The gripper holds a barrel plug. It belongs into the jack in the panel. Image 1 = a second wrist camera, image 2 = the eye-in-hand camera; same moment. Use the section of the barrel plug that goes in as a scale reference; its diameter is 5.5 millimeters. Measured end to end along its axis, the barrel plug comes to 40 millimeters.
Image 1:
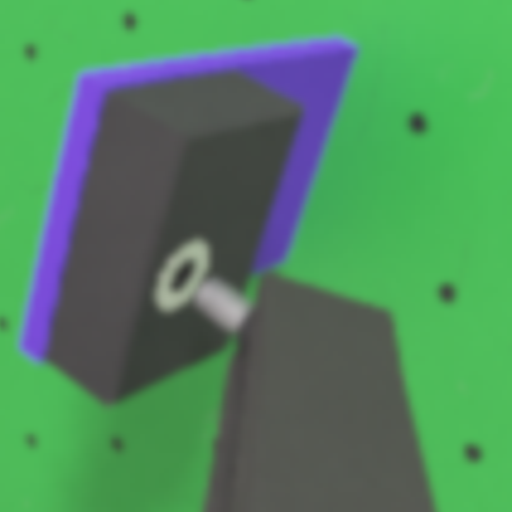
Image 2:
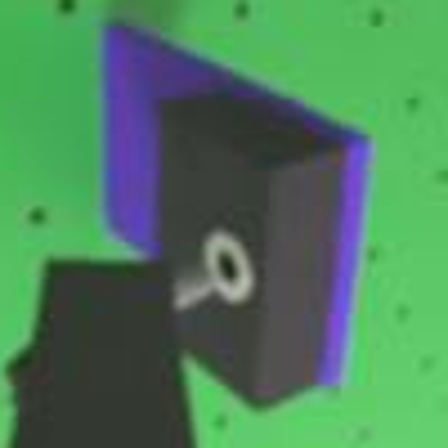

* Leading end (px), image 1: [205, 291]
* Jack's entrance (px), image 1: [183, 275]
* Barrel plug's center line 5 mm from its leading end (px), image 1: [227, 307]
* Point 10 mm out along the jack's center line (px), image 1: [231, 307]
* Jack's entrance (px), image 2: [227, 267]
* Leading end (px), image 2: [206, 275]
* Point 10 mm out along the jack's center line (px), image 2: [180, 284]
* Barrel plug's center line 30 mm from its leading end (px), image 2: [67, 351]
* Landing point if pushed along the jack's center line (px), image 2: [228, 267]
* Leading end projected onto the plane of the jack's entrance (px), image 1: [182, 276]
